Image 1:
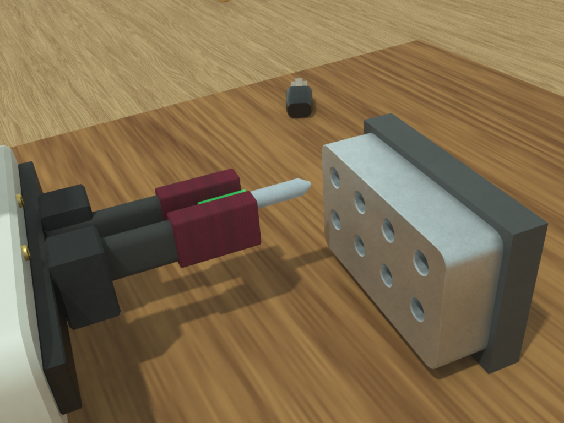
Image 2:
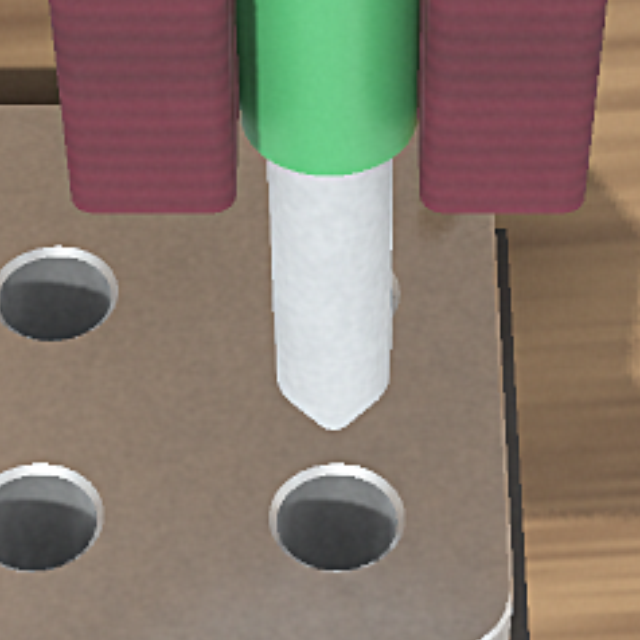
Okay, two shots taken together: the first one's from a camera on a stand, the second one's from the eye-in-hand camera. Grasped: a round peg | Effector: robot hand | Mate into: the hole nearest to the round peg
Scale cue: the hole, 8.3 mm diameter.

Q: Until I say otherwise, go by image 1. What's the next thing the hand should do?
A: It's lined up and straight, so guide it straight in.
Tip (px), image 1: [309, 184]
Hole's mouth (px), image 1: [334, 177]
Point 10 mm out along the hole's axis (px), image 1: [312, 183]
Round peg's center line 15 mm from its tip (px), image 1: [275, 194]
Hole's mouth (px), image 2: [337, 517]
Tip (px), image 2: [333, 416]
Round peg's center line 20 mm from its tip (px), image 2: [330, 194]
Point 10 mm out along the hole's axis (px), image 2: [337, 423]
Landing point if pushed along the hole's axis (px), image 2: [333, 521]
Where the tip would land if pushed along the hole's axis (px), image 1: [334, 177]
